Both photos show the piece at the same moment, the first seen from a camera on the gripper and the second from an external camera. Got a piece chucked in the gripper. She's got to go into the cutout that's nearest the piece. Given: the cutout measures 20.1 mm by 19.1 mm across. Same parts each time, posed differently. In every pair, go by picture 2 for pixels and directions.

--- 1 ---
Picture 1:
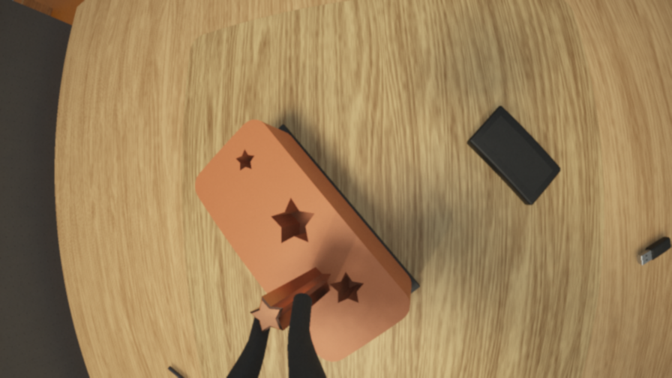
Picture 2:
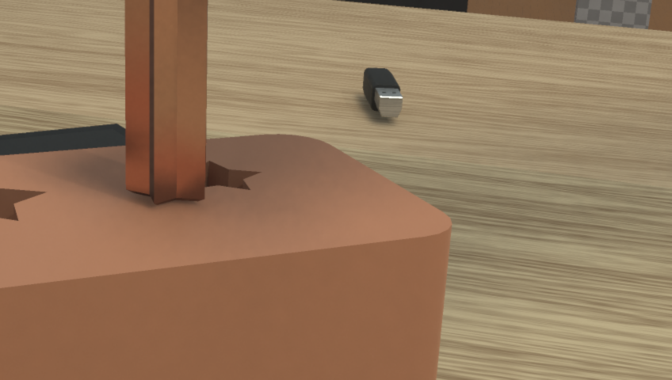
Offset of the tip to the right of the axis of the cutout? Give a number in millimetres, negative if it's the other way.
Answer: -8.7
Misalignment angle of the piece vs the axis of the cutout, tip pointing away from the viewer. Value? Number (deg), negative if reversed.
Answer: 1
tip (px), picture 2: (169, 193)

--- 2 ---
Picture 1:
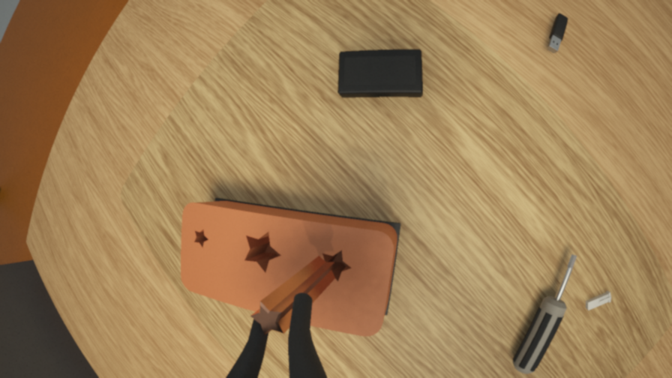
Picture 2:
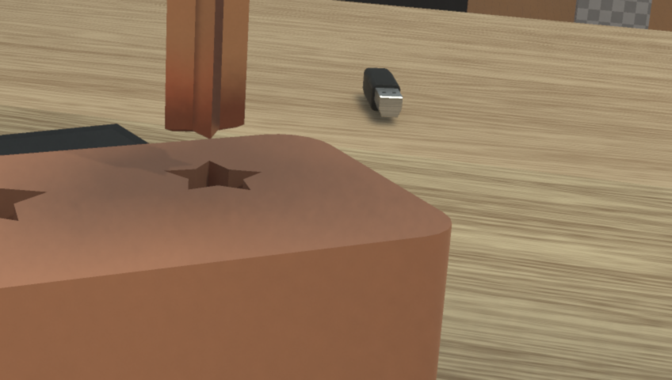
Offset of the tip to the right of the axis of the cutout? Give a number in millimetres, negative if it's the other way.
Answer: -3.1
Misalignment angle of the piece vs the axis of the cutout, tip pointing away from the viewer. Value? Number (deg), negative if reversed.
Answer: 7
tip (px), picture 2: (202, 125)

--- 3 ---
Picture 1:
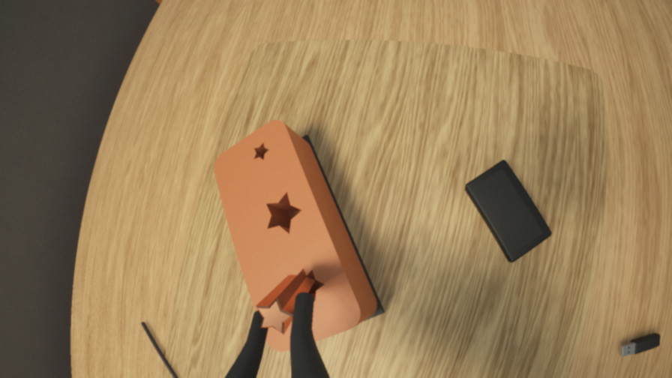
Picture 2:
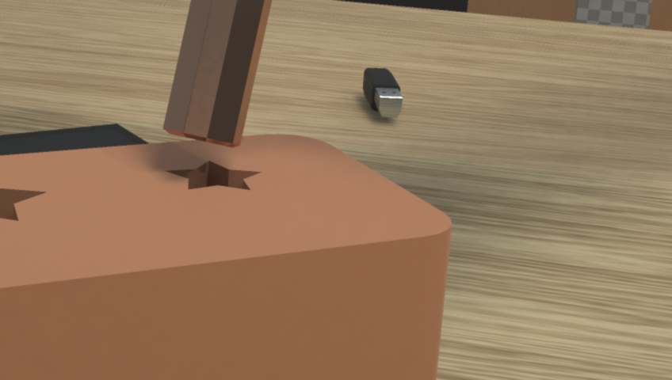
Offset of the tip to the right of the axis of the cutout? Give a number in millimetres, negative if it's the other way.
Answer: -2.8
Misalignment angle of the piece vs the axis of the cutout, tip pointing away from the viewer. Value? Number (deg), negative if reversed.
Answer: -17
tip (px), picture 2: (202, 141)
